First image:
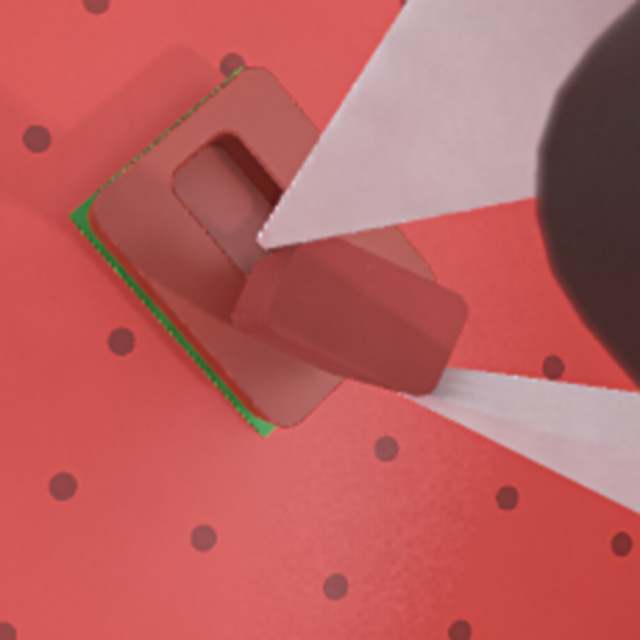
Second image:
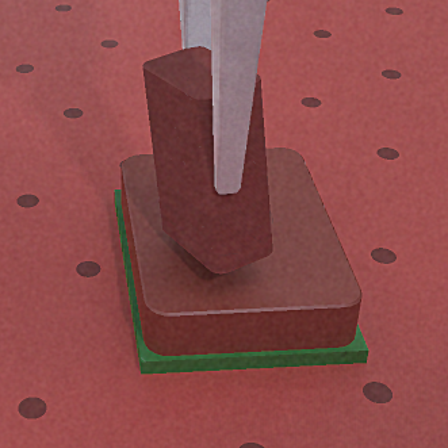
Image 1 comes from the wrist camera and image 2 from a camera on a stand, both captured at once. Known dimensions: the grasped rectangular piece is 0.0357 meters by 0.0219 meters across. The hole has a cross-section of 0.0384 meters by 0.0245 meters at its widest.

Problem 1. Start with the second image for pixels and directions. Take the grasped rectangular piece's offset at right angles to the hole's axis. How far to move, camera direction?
34.7 mm away from the camera.
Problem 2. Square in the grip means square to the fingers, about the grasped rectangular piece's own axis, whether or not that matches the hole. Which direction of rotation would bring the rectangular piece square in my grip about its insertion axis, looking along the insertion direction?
Clockwise
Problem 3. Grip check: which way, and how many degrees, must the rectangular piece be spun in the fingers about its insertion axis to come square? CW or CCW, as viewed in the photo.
CW 22°
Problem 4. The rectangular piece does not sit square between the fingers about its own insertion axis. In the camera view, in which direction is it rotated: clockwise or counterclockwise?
Counterclockwise
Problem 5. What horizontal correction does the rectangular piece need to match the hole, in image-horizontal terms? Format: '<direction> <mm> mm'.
right 2.6 mm
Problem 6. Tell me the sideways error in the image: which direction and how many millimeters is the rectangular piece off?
Left, 2.6 mm
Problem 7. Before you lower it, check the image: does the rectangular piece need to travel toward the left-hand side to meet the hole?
No
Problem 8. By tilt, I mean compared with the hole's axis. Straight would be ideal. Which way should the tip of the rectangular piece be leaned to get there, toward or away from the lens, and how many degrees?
Away from the lens, 5°
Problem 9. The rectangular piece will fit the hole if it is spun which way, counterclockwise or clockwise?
clockwise
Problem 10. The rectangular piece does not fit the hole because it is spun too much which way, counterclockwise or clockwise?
counterclockwise
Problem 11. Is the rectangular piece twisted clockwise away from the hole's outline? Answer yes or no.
No
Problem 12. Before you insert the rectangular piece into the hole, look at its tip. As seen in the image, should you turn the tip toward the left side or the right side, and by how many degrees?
The left side, 8 degrees
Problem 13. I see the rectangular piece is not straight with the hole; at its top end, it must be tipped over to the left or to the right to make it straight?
It must be tipped to the right.
